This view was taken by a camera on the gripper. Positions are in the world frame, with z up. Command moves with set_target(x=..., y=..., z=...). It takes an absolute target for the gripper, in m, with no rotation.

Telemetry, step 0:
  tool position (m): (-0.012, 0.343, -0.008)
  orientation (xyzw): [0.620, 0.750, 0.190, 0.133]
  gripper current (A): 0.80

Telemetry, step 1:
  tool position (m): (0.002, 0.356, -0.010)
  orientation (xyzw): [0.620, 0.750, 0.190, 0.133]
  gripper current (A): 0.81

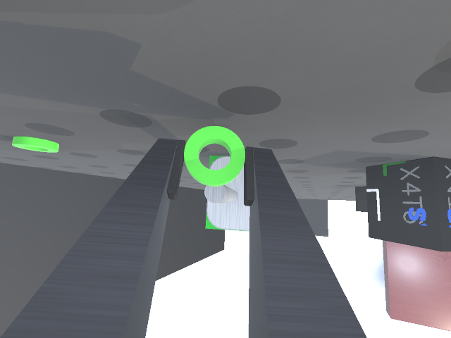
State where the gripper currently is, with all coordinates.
(0.002, 0.356, -0.010)
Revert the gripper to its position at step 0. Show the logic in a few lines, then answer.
Now at (0.002, 0.356, -0.010)
Move by (-0.014, -0.013, 0.002)
x: 0.002 - 0.014 = -0.012
y: 0.356 - 0.013 = 0.343
z: -0.010 + 0.002 = -0.008
Final answer: set_target(x=-0.012, y=0.343, z=-0.008)
